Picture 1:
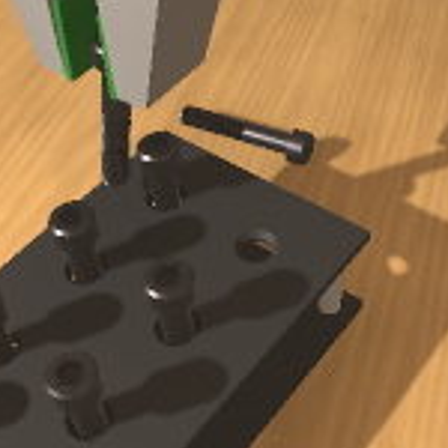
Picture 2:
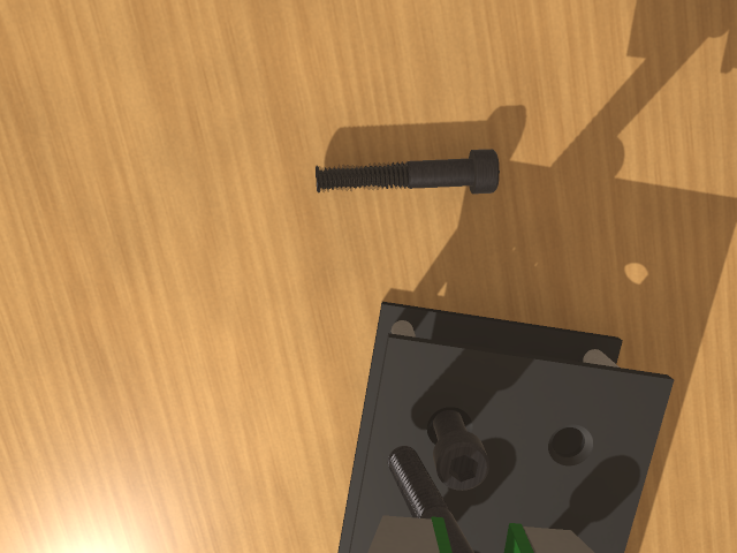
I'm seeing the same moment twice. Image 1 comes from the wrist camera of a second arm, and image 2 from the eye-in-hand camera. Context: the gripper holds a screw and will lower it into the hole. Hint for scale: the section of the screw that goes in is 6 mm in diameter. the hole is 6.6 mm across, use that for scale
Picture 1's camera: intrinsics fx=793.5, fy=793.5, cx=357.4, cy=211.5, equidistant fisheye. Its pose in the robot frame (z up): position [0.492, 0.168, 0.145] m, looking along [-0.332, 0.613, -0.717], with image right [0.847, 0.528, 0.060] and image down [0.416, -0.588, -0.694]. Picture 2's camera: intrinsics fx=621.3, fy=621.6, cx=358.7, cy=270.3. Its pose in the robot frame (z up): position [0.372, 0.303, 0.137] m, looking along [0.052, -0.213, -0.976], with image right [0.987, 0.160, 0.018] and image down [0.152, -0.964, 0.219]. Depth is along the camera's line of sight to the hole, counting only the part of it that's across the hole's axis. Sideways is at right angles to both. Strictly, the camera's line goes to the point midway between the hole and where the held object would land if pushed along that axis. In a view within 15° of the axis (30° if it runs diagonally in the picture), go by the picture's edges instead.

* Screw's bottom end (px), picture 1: (116, 176)
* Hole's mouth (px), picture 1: (256, 246)
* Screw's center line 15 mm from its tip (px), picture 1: (115, 127)
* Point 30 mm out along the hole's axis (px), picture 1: (250, 131)
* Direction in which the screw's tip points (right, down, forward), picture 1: [-0.23, 0.61, 0.76]
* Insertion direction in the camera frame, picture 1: [-0.06, 0.69, 0.72]
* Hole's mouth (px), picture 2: (570, 445)
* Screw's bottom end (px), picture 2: (402, 459)
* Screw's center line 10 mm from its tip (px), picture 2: (418, 489)
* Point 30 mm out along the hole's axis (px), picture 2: (640, 543)
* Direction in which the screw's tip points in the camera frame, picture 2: [-0.21, -0.23, 0.95]
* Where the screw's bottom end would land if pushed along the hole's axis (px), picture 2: (400, 445)
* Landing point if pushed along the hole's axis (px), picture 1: (119, 193)
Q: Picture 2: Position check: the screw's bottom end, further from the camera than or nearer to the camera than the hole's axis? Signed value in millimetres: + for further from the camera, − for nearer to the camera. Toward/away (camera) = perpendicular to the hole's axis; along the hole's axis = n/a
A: -14.0
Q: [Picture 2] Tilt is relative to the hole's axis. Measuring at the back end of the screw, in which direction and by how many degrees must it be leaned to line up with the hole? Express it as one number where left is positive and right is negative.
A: +10°
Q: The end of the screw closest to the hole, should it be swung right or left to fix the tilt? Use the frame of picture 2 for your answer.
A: It should be swung right.
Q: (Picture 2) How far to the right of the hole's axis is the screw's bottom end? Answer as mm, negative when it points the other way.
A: -30.8
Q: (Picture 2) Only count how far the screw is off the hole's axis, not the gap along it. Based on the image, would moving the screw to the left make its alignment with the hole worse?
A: Yes
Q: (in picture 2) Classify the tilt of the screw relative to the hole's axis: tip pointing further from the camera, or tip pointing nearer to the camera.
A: Nearer
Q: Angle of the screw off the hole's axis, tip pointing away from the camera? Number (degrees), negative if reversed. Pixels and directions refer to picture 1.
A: 7
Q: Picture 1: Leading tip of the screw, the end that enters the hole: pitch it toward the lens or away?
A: Toward the lens
